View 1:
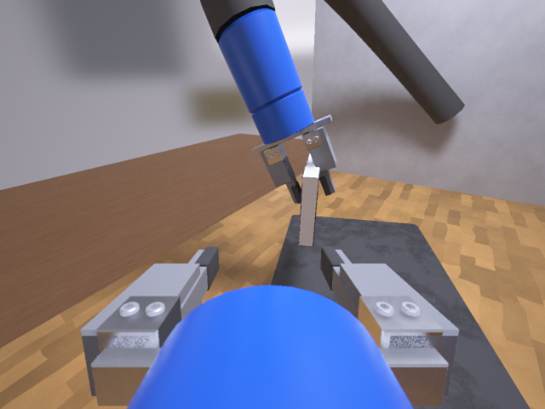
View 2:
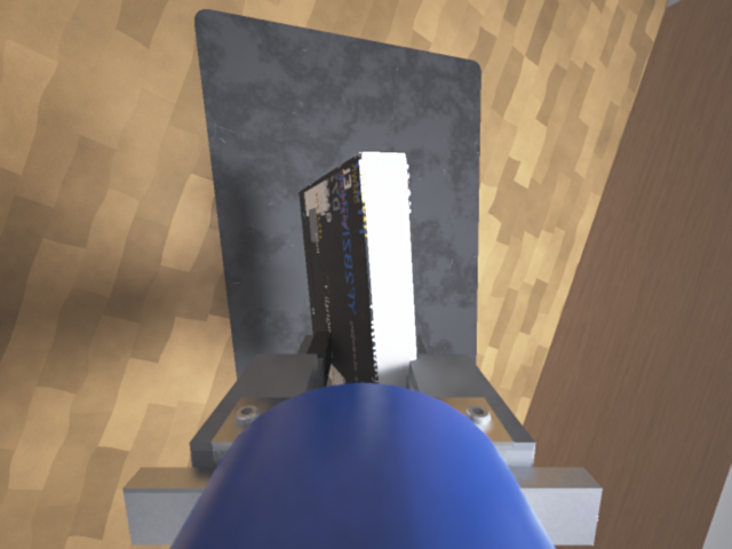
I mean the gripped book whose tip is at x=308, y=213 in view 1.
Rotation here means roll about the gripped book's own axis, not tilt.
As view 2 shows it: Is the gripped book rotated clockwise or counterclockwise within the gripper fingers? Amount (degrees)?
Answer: Counterclockwise, 24.2°
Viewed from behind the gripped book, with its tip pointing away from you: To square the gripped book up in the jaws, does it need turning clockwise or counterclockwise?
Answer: Clockwise
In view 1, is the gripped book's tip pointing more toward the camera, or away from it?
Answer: Toward
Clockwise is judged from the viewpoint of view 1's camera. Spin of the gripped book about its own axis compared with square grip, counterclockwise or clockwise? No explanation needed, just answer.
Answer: Clockwise
